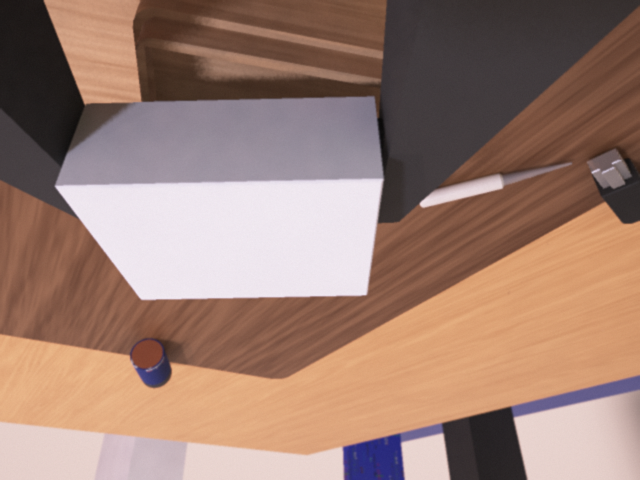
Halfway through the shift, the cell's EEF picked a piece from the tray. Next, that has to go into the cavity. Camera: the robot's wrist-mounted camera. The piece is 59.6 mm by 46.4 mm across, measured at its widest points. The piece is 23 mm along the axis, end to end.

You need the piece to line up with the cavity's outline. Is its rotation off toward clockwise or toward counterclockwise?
It's off toward counterclockwise.

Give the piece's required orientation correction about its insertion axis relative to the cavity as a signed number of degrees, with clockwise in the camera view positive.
13.6°

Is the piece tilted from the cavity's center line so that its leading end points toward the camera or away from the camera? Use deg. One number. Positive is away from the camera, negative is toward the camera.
0.0

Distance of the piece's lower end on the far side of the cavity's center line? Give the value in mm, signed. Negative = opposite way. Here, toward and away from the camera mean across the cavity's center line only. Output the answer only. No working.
0

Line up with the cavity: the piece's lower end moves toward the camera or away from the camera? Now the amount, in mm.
0 mm

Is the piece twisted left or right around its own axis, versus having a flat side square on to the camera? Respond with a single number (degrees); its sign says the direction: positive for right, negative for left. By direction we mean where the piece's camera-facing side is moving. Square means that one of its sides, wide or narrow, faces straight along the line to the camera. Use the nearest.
-12.0
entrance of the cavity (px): (275, 148)
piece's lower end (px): (246, 173)
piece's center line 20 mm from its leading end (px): (240, 240)
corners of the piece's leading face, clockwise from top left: (86, 102), (374, 95), (361, 224), (155, 228)
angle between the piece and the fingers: 91.0°
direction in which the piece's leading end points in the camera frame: [-0.01, -0.84, 0.55]
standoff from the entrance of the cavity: 10 mm
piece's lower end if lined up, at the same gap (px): (273, 176)
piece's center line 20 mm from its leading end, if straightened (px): (240, 240)
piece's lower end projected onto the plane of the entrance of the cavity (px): (249, 144)
